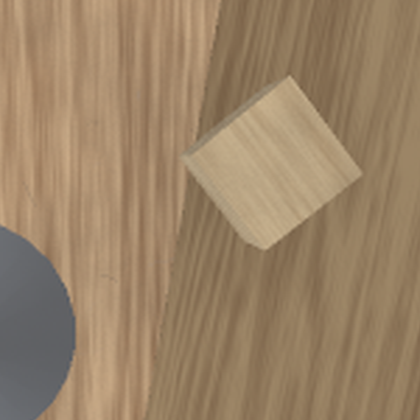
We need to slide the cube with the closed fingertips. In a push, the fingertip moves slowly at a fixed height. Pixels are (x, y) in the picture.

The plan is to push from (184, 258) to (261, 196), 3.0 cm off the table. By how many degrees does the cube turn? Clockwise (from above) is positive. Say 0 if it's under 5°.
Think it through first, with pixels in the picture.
In the picture, it goes mostly right.
The center of mass is at (265, 164). Projected to the push's height, it's at (273, 164).
The push's line passes below the center of mass.
Pushing right, below the center of mass, turns it counterclockwise.
Answer: -21
